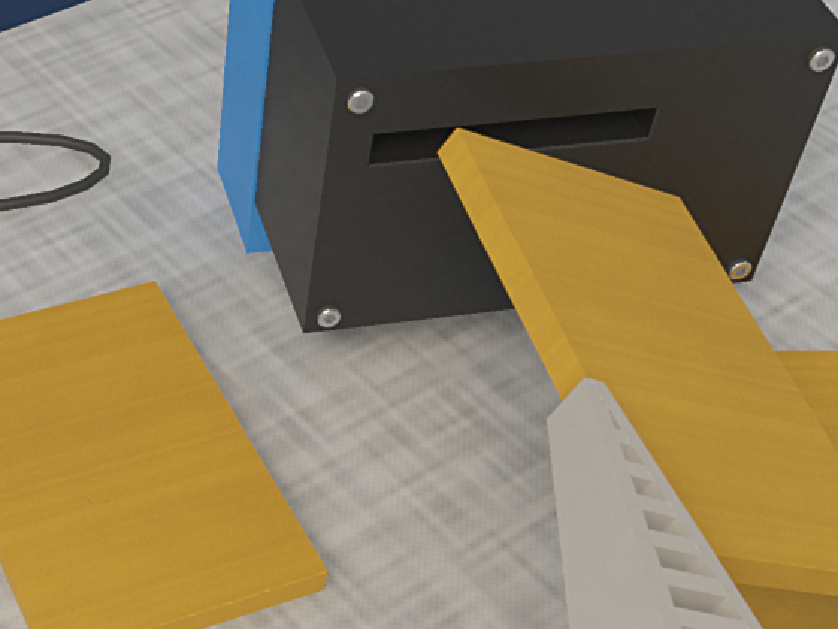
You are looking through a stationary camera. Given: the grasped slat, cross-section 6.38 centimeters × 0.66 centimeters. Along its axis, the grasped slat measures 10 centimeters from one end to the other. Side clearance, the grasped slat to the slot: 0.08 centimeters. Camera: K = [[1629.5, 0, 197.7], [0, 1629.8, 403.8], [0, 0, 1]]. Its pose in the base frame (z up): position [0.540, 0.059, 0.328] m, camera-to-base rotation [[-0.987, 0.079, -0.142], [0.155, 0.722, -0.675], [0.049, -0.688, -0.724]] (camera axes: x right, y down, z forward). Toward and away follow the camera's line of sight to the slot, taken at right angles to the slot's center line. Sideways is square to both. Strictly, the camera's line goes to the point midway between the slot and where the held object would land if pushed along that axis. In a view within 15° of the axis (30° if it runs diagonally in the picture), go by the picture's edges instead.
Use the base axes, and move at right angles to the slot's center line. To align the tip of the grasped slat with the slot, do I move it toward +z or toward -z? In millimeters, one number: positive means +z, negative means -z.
-8.8
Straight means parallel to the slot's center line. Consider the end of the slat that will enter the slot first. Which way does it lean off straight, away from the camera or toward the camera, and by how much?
Toward the camera, 6°
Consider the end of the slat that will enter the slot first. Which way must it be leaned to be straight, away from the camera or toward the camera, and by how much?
Away from the camera, 6°
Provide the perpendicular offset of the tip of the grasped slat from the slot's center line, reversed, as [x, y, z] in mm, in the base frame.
[-0.2, 0.0, -8.8]
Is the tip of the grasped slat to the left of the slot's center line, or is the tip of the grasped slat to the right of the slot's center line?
Right
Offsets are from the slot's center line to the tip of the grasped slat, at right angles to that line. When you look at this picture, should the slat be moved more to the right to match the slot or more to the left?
left
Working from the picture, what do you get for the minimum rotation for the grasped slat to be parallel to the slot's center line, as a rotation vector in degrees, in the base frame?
[5, 0, -3]
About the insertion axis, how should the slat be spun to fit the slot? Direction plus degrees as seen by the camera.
CCW 27°
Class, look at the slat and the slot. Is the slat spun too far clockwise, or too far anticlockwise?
clockwise
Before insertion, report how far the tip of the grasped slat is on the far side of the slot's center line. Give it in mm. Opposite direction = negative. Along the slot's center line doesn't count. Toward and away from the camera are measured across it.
-7.5
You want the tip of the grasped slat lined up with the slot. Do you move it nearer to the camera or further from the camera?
Further
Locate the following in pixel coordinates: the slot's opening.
(515, 137)
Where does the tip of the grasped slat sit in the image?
(563, 175)
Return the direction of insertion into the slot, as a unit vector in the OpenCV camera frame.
[-0.21, -0.72, 0.67]
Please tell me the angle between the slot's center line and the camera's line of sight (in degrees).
44
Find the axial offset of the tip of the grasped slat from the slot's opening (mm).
24.6
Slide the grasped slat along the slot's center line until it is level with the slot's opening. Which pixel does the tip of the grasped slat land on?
(522, 104)
